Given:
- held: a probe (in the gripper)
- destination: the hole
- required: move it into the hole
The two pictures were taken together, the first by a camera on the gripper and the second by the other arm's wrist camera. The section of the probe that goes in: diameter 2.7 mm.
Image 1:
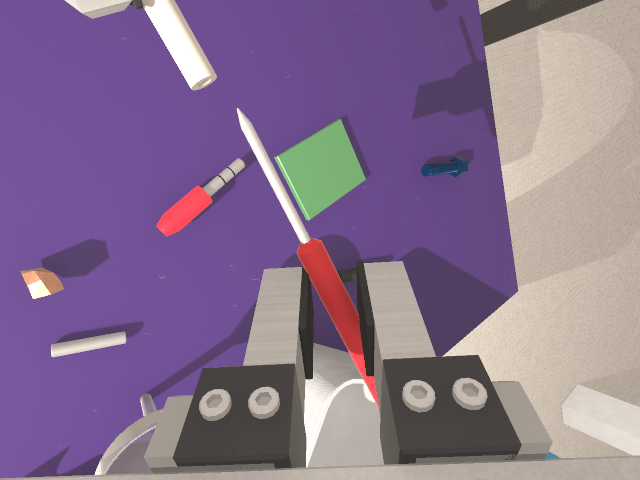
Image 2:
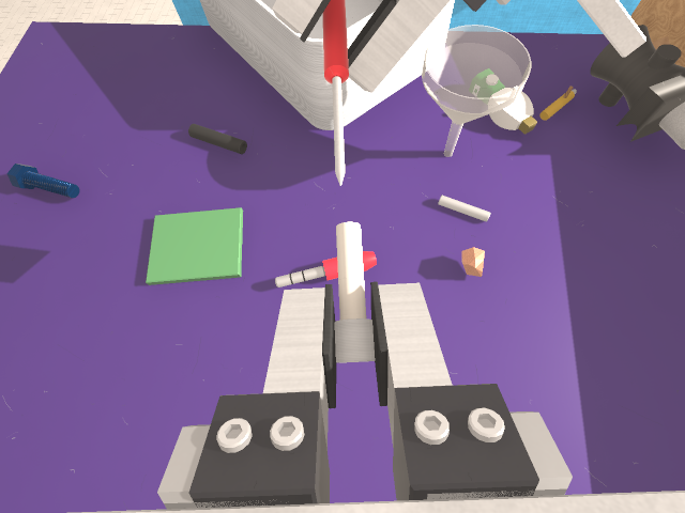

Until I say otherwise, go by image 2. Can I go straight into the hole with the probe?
No. Swing the probe's back end 4 degrees toward the viewer, pivoting on its tip. Move the probe 1.5 mm to the right and 6.3 mm away from the viewer. Then slide it straight in.
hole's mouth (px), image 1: (204, 82)
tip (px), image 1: (237, 108)
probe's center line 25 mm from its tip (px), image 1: (287, 204)
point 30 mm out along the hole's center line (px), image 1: (268, 194)
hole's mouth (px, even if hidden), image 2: (348, 226)
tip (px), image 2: (340, 185)
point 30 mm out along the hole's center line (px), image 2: (343, 131)
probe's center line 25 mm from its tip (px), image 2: (337, 109)
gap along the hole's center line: 9.3 mm
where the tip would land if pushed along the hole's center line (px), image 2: (342, 218)
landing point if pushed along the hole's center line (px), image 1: (215, 68)

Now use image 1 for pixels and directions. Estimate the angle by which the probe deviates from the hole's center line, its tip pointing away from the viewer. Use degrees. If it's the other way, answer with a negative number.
-3

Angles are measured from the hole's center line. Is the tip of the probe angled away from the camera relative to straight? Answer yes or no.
no

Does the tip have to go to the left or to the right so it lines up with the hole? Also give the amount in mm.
left, 3.8 mm

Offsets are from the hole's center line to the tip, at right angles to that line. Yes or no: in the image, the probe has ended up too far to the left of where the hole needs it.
No
